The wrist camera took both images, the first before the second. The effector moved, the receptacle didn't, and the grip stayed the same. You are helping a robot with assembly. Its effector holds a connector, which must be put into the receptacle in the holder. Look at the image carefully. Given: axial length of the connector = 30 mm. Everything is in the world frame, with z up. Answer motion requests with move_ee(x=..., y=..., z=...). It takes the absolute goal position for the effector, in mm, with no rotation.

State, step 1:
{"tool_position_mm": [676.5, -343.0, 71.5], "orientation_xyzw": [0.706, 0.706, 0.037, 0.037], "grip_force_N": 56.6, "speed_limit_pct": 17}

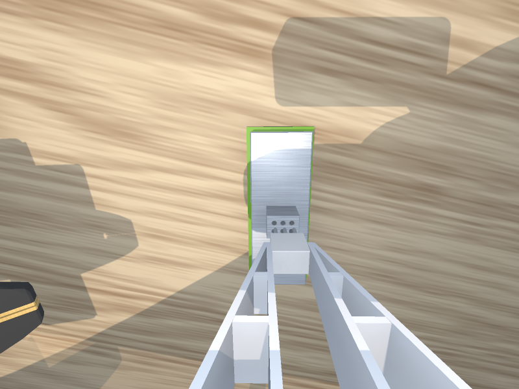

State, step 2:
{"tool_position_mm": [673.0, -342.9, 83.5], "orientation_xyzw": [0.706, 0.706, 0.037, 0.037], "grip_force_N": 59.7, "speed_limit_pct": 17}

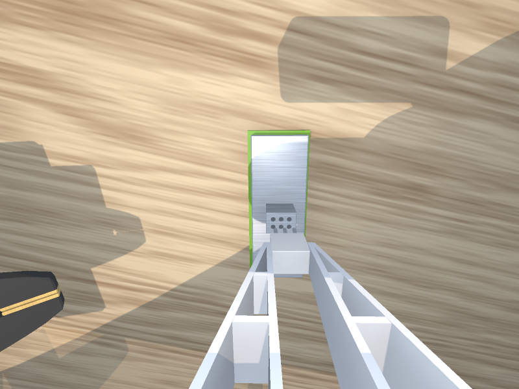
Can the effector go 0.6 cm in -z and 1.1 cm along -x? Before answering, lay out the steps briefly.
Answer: Now at [673.0, -342.9, 83.5]
Move by [-11.0, 0.0, -6.0]
x: 673.0 - 11.0 = 662.0
y: -342.9 + 0.0 = -342.9
z: 83.5 - 6.0 = 77.5
Final answer: move_ee(x=662.0, y=-342.9, z=77.5)
